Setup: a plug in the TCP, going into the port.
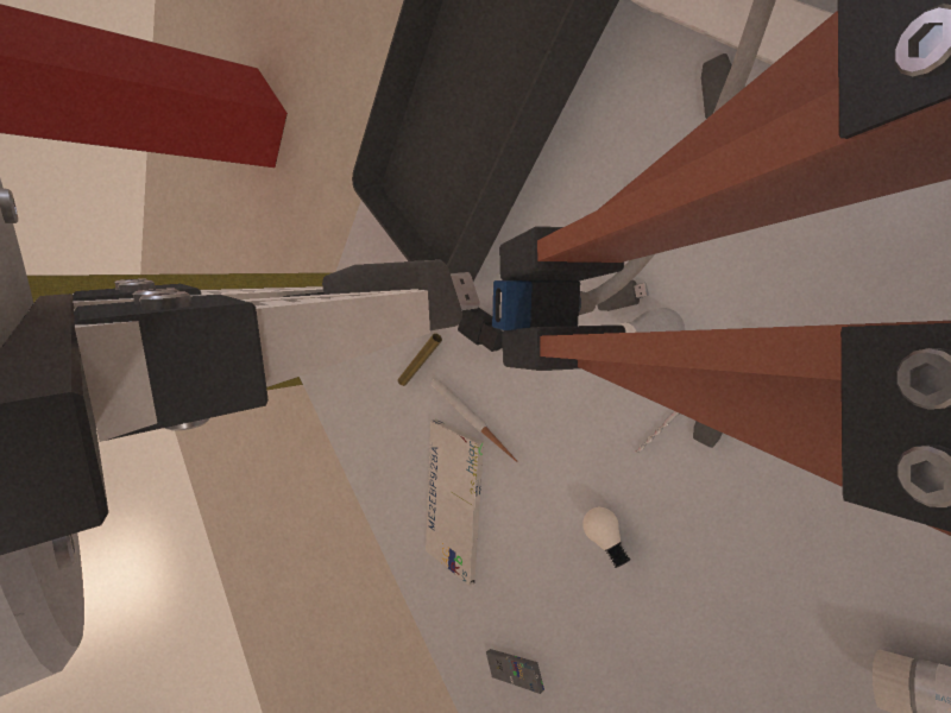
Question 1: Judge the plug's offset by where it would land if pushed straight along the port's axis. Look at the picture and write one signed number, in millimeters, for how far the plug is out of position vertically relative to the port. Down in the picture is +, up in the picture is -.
-3.7 mm
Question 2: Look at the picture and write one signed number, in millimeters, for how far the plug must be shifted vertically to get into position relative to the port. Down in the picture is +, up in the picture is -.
+3.7 mm
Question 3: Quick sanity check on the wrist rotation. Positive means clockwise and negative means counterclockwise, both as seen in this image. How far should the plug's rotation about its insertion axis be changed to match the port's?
24°
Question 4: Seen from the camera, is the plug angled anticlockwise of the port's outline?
Yes
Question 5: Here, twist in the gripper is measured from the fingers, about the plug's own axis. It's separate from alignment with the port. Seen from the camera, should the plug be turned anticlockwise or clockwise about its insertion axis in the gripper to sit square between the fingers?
Clockwise
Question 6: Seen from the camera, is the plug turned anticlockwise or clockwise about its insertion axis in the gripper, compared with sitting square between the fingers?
Anticlockwise
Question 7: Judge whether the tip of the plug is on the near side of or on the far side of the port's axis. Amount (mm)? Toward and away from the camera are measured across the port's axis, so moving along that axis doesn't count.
near side, 15.2 mm
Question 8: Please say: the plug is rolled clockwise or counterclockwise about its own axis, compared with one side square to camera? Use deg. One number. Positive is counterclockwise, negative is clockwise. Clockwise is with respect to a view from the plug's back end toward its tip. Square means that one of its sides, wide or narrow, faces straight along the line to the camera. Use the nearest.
+17
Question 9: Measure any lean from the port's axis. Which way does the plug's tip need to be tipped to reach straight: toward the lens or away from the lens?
Toward the lens, by 16°.
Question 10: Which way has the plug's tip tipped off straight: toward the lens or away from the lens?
Away from the lens, by 16°.
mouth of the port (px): (498, 305)
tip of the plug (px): (472, 290)
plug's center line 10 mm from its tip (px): (437, 294)
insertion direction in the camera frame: [0.89, -0.07, 0.44]
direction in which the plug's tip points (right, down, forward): [0.73, -0.17, 0.66]
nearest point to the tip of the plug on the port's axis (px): (445, 306)
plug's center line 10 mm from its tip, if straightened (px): (430, 290)
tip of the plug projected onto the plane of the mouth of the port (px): (529, 289)
